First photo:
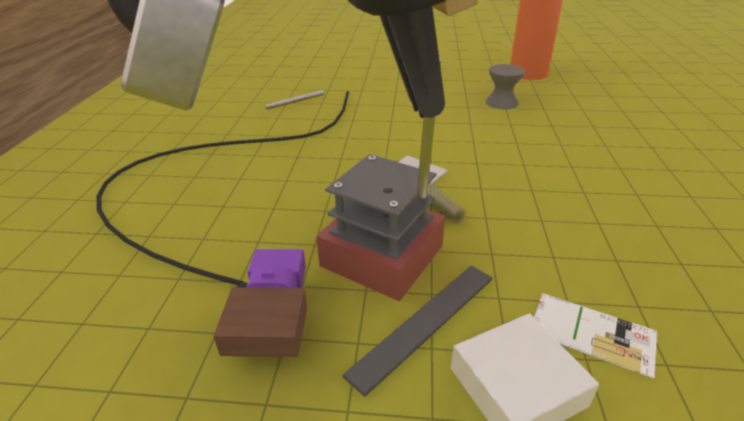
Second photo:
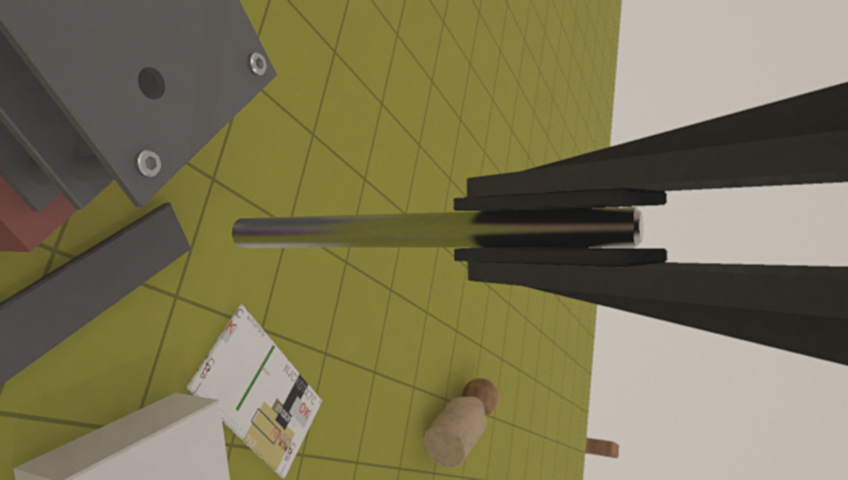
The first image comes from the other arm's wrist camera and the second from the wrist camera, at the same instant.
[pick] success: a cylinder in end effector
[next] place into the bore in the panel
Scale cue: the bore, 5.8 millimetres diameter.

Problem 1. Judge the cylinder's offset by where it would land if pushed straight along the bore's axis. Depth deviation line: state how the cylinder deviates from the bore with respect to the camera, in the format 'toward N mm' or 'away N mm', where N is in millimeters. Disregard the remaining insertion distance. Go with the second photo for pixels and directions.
away 4 mm

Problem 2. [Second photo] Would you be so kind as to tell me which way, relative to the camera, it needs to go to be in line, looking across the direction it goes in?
Toward the camera

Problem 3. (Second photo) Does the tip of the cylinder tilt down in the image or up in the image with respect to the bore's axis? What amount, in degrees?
0°

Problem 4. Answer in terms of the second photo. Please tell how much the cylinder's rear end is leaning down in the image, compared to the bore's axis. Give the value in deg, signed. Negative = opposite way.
0

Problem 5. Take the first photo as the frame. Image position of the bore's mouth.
(388, 190)

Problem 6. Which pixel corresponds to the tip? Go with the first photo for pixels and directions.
(421, 196)

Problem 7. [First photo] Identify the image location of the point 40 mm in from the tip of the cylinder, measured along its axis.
(428, 124)

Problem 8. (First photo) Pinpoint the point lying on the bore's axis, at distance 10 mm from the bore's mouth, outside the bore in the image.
(388, 175)

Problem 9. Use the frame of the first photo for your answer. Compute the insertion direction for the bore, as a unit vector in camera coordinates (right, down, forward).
[0.02, 0.81, 0.59]

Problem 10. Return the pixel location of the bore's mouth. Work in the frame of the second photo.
(151, 83)

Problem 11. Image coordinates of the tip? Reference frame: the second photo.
(239, 232)

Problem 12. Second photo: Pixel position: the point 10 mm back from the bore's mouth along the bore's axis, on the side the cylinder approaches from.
(190, 76)

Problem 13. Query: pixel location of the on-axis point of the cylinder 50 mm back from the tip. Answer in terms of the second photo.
(494, 229)

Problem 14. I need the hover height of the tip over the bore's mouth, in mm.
12 mm

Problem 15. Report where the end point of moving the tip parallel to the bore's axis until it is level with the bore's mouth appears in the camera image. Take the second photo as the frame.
(194, 233)

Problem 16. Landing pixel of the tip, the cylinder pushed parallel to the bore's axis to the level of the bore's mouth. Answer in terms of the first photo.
(420, 214)
